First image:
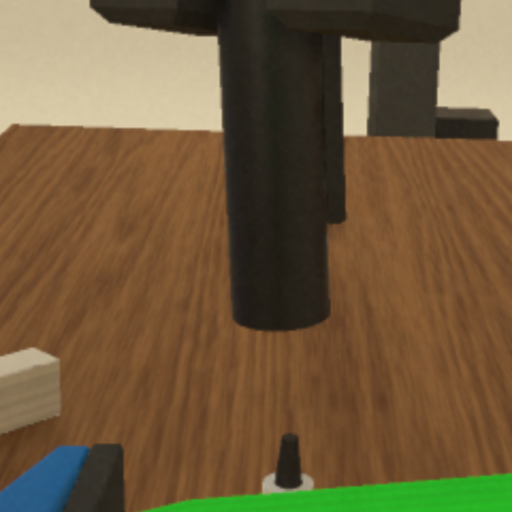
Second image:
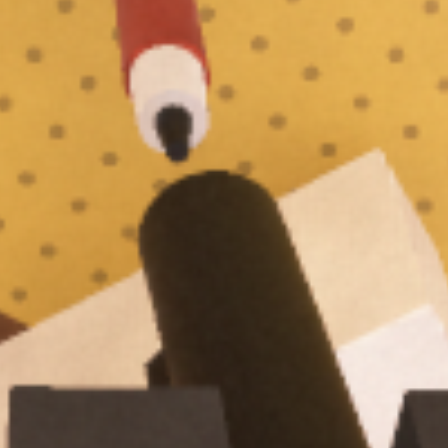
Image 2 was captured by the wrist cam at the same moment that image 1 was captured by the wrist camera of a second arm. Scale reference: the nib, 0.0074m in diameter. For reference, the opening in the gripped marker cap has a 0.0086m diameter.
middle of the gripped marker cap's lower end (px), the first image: (281, 316)
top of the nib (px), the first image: (290, 437)
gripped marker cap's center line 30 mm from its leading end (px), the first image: (271, 81)
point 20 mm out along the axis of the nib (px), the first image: (295, 290)
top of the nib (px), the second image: (177, 152)
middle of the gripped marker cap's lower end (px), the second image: (210, 235)
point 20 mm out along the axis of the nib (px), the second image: (192, 259)
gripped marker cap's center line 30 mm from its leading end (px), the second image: (271, 431)
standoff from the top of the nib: 16 mm
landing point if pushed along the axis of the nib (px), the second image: (197, 150)
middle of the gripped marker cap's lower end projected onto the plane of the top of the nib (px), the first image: (277, 434)

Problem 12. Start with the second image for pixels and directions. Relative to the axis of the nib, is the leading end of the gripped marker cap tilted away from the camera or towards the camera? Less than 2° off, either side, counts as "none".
none

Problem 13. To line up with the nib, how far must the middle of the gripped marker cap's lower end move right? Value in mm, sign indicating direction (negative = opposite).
-2

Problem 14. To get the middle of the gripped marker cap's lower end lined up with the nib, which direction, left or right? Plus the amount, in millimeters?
left, 2 mm

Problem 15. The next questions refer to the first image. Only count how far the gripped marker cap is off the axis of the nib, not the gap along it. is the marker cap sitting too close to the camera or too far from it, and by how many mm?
too far from the camera, 1 mm
